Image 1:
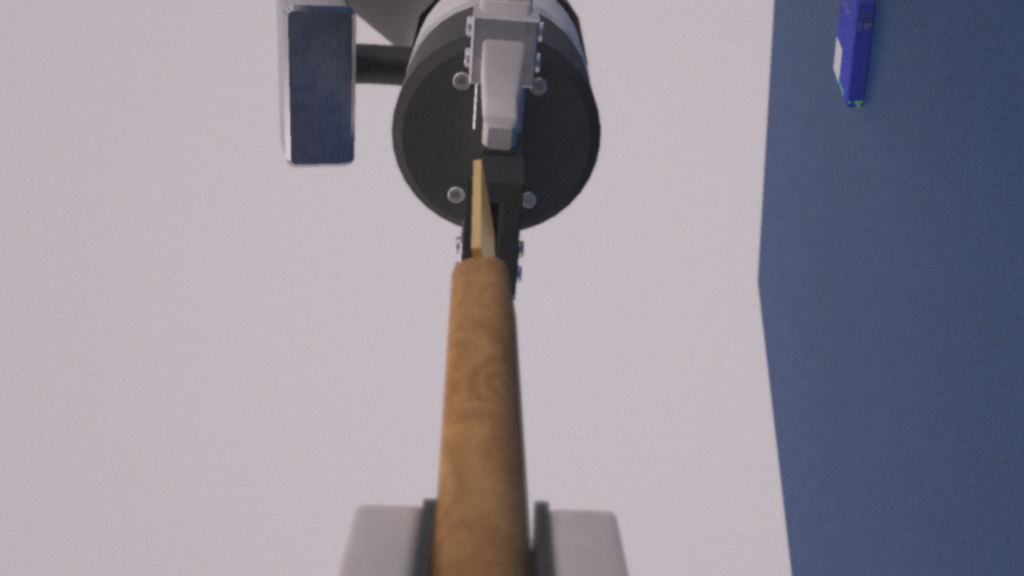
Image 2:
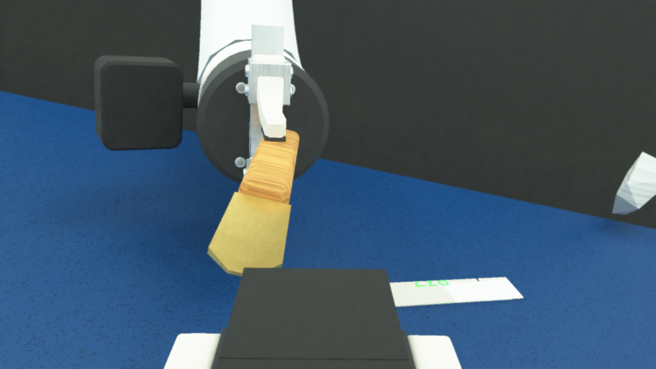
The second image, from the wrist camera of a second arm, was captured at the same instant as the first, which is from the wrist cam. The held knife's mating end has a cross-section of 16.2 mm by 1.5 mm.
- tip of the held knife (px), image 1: x=484, y=183
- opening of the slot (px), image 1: x=490, y=240
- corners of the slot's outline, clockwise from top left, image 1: x=487, y=203, x=499, y=204, x=494, y=275, x=482, y=274
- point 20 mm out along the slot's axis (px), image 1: x=489, y=281
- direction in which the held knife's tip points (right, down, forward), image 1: [-0.03, -0.47, 0.88]
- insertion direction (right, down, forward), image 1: [-0.01, -0.46, 0.89]
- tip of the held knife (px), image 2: x=240, y=274
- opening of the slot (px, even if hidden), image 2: x=314, y=296
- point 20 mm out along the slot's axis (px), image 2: x=315, y=254
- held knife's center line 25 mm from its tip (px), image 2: x=253, y=230
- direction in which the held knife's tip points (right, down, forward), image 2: [0.01, 0.28, -0.96]
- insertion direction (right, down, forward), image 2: [0.01, 0.30, -0.95]
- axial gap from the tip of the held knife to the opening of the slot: 5 mm
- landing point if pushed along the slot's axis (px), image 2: x=237, y=285
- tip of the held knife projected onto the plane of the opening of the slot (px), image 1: x=484, y=175
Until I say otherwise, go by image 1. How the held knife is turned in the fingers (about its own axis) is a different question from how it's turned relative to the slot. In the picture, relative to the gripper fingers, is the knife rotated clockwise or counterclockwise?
It's rotated counterclockwise.
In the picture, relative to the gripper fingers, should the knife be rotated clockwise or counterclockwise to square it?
It should be rotated clockwise.
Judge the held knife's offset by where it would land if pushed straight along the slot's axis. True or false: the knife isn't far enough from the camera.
True
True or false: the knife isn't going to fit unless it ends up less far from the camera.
False
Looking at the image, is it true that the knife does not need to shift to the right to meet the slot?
No
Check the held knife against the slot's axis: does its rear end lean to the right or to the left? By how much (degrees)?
1° right
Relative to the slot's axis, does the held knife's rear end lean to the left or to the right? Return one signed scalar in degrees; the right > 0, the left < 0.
1
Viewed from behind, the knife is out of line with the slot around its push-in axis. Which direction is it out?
Counterclockwise
